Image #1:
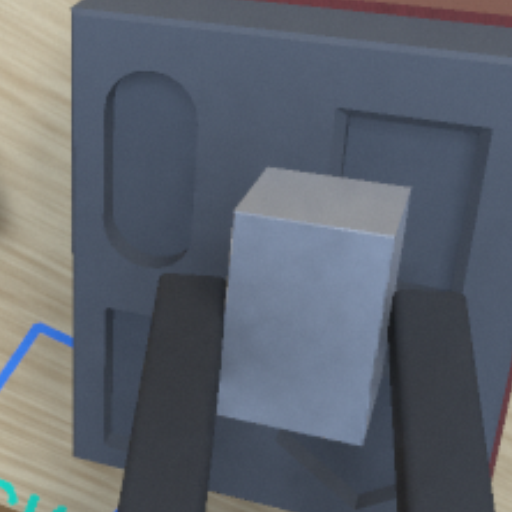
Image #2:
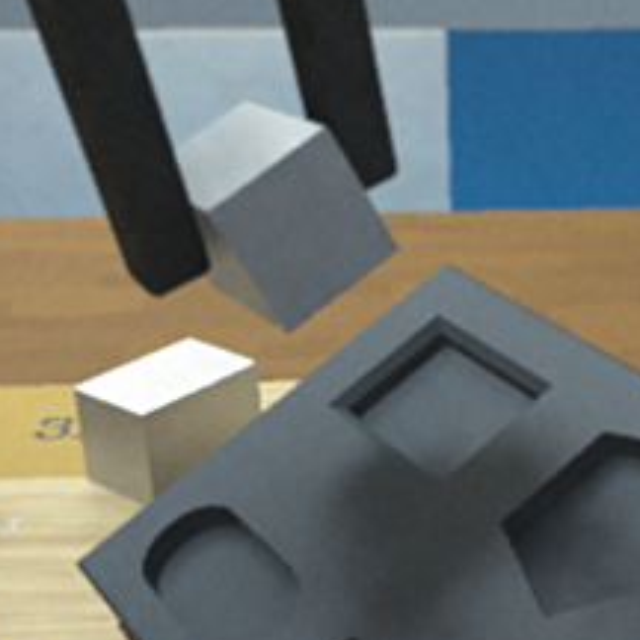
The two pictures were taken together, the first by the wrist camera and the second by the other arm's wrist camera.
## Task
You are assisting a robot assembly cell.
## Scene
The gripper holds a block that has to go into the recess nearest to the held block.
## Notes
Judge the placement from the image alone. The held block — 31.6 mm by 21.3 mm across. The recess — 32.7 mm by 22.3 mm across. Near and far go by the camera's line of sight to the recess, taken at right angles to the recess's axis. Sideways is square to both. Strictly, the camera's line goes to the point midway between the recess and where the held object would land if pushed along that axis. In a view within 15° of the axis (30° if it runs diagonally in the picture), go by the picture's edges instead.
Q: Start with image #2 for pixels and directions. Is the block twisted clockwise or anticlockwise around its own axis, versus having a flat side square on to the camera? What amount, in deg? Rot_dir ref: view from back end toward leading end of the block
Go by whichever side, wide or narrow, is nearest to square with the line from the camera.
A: Anticlockwise, 13°

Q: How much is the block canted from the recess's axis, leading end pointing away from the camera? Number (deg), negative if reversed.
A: -7

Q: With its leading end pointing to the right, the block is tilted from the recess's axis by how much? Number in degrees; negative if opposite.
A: 1
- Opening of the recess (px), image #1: (398, 213)
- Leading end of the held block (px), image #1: (325, 273)
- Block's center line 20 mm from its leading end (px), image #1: (302, 324)
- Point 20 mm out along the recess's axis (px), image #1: (381, 263)
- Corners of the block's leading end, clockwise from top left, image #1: (267, 166), (411, 187), (381, 377), (248, 351)
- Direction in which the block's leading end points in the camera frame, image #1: [0.34, -0.34, 0.88]
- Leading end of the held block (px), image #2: (303, 269)
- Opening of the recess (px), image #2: (435, 395)
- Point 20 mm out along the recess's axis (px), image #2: (384, 310)
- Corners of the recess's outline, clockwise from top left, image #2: (340, 402), (435, 324), (537, 388), (436, 475)
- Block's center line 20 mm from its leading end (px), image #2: (235, 165)
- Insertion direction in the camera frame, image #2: [0.36, 0.69, 0.63]
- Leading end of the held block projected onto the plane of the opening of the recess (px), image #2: (395, 413)
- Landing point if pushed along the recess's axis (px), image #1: (361, 189)
